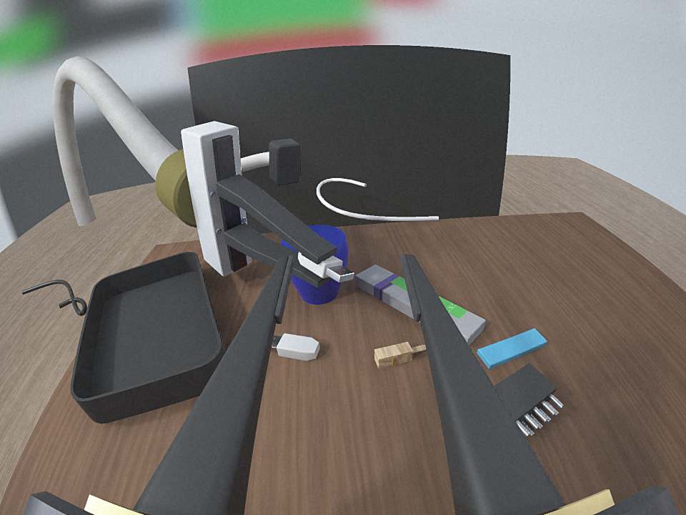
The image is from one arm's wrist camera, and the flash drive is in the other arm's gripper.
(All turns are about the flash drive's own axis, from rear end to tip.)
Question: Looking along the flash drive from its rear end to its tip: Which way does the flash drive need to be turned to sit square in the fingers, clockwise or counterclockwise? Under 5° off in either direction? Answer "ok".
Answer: clockwise

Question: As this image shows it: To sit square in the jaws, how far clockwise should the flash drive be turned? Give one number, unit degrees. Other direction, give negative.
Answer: -17
